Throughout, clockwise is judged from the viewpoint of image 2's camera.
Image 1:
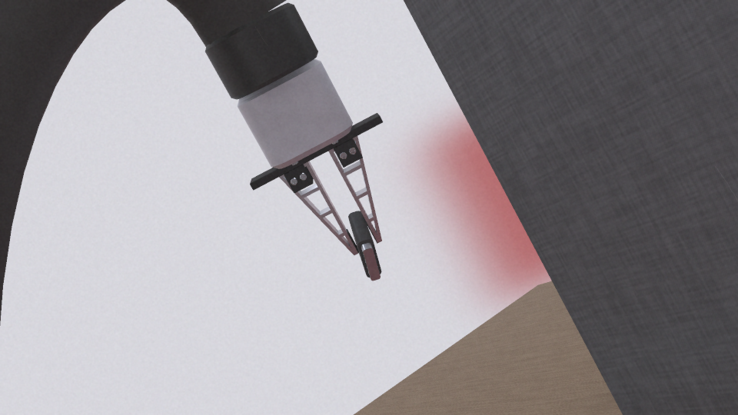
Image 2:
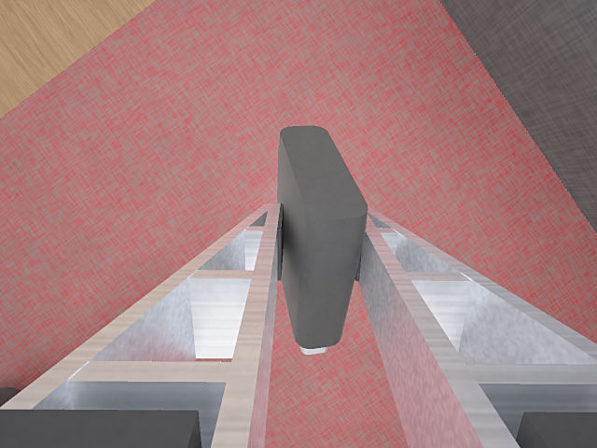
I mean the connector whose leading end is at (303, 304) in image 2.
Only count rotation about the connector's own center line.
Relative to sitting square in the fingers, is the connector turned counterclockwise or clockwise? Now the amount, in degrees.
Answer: 11° counterclockwise
